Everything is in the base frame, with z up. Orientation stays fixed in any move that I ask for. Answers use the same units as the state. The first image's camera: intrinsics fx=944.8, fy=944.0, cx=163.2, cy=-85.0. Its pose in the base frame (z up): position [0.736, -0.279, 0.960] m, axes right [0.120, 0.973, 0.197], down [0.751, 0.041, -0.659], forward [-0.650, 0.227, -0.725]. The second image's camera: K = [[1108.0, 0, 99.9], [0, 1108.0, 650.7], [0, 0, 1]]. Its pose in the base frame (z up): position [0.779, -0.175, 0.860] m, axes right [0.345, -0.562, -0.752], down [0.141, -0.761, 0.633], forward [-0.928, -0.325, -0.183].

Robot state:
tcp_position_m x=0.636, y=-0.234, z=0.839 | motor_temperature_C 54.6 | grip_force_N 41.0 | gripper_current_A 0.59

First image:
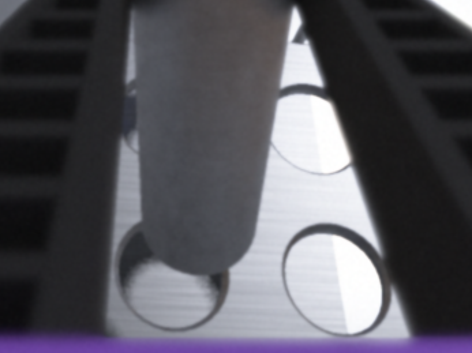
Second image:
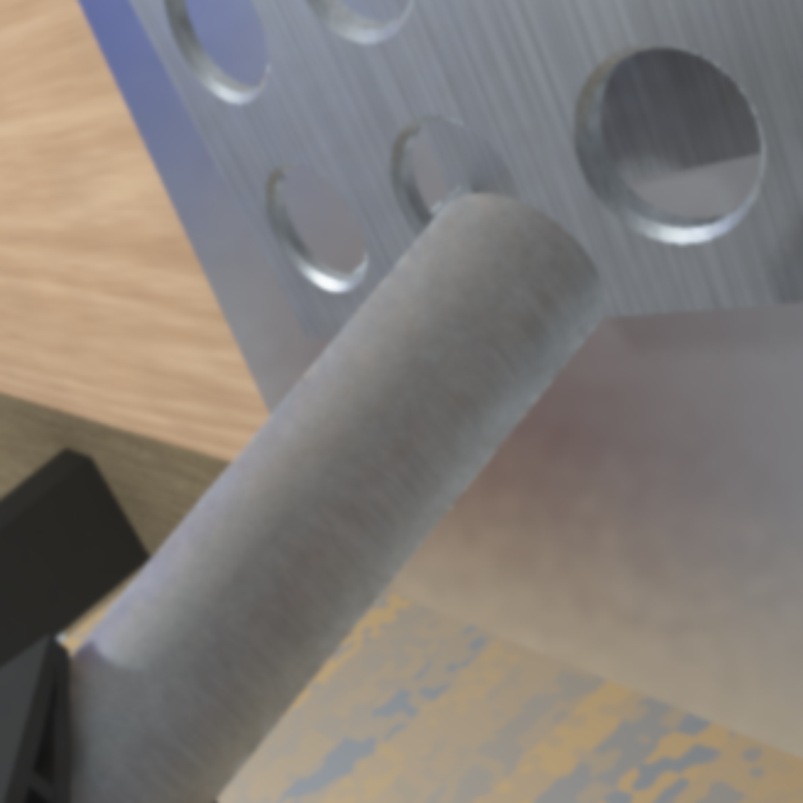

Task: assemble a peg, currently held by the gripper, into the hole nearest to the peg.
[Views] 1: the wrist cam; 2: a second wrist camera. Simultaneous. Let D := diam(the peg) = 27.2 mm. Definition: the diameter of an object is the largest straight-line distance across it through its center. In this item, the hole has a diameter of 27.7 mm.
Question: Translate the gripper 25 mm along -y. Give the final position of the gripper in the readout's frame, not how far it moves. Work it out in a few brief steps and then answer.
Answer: Now at x=0.636, y=-0.234, z=0.839
Move by x=0.000, y=-0.025, z=0.000
x: 0.636 + 0.000 = 0.636
y: -0.234 - 0.025 = -0.259
z: 0.839 + 0.000 = 0.839
Final answer: x=0.636, y=-0.259, z=0.839
